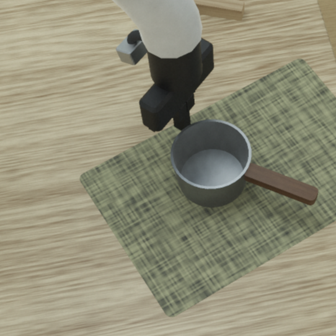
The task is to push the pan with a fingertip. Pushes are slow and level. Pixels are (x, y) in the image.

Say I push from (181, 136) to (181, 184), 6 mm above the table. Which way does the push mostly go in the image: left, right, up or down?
down

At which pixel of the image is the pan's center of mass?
(216, 169)

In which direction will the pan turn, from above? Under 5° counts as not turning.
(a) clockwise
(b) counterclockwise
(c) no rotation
b
